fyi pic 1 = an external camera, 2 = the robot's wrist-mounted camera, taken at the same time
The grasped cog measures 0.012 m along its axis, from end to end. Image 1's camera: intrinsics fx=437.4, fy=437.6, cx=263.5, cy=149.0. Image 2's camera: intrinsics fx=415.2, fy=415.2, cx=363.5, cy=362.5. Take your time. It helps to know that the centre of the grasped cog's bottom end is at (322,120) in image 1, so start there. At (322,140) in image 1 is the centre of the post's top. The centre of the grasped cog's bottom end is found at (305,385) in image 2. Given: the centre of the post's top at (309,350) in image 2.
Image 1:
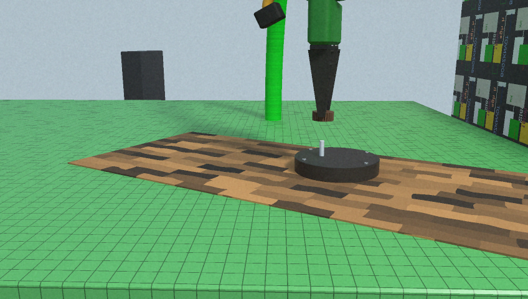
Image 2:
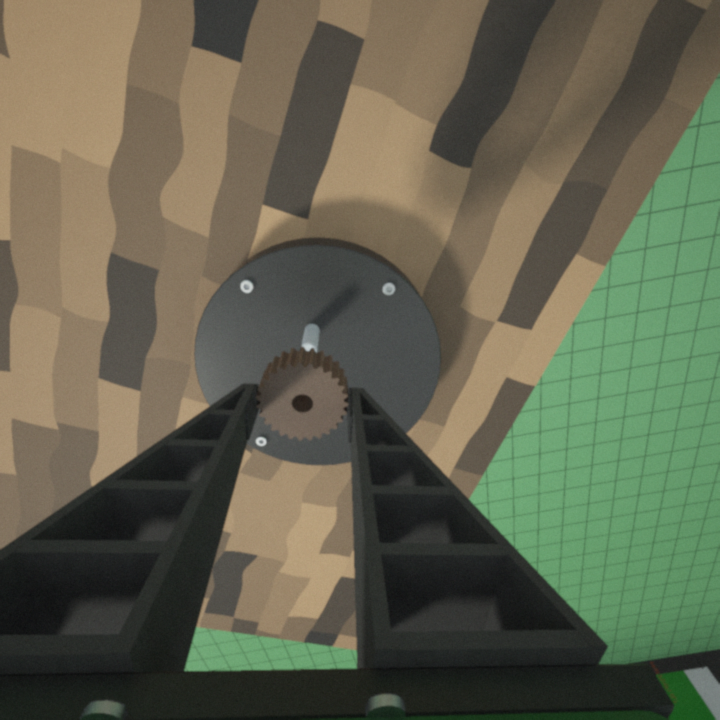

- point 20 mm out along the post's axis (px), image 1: (322,126)
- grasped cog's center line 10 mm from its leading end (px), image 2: (303,400)
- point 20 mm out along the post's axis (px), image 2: (305,372)
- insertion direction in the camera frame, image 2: [-0.05, -0.44, 0.90]
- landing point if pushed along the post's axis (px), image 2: (310,351)
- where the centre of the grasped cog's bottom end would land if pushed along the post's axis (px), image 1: (322,140)
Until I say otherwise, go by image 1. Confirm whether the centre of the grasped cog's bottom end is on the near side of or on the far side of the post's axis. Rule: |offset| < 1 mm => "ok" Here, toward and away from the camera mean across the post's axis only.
ok
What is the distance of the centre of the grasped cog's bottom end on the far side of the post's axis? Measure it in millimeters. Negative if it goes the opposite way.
1
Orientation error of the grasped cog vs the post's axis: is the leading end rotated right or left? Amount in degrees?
0°
